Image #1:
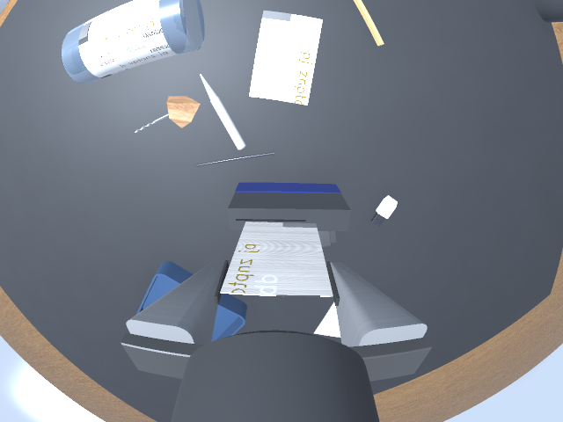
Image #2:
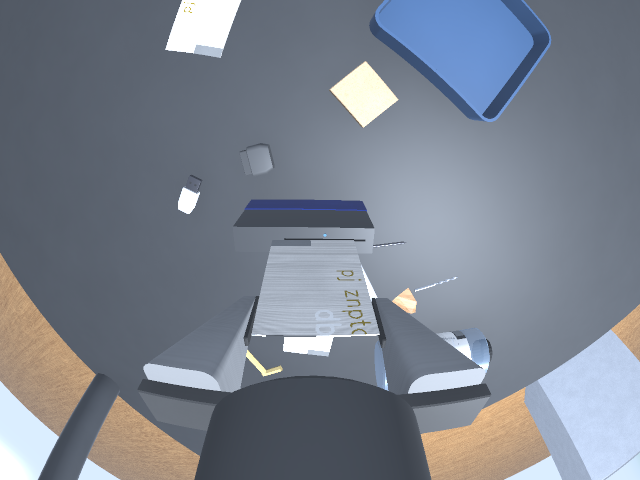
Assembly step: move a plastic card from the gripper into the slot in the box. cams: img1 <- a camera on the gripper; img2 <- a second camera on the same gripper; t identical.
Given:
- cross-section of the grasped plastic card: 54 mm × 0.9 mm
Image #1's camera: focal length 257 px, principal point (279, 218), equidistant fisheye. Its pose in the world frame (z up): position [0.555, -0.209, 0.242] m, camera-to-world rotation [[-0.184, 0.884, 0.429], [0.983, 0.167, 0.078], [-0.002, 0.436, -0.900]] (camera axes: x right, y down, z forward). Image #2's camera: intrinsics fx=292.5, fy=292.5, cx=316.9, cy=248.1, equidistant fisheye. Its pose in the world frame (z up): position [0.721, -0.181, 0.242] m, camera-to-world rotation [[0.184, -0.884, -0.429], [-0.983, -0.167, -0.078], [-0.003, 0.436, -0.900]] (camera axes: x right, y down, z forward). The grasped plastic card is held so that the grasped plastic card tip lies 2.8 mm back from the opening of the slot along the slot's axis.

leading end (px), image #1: (280, 222)
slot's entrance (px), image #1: (270, 220)
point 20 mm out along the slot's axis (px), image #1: (269, 232)
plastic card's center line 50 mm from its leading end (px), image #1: (278, 256)
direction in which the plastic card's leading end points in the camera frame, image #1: [0.03, -0.38, 0.92]
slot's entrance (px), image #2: (324, 239)
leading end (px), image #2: (313, 240)
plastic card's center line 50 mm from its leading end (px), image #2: (314, 285)
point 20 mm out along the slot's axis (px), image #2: (325, 253)
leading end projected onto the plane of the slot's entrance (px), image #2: (313, 238)
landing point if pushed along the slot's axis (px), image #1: (280, 221)
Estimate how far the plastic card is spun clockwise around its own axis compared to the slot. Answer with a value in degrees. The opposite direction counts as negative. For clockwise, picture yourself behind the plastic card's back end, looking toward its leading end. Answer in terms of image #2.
0
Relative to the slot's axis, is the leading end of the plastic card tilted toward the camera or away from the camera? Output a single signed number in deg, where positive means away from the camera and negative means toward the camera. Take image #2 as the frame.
-3
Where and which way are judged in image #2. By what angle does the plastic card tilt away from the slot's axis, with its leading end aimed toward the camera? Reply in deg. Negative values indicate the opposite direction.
3
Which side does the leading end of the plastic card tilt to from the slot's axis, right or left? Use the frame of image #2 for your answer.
left
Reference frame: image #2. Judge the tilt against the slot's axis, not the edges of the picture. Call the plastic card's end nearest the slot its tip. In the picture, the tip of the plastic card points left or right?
left
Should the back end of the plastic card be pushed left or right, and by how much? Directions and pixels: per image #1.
Right, 2°
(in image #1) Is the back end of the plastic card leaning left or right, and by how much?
Left, 2°
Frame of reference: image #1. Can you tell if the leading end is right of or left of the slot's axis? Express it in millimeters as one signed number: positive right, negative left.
7.8
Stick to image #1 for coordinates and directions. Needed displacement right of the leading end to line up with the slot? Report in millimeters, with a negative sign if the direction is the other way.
-7.8
